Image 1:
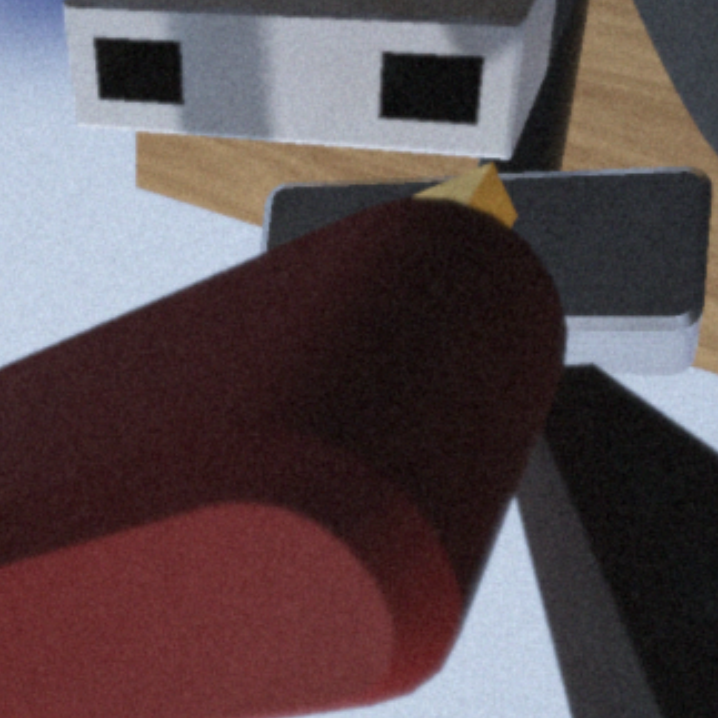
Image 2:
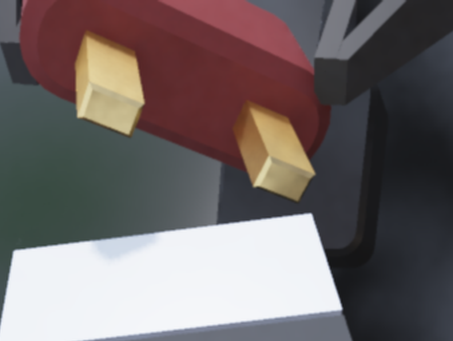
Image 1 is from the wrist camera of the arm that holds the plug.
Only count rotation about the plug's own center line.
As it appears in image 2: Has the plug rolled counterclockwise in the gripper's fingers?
no
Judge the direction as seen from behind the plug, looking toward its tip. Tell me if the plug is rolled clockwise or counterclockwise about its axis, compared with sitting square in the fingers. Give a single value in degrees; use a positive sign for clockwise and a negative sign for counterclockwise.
-28
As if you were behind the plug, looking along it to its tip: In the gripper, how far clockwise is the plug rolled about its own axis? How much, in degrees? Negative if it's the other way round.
-28
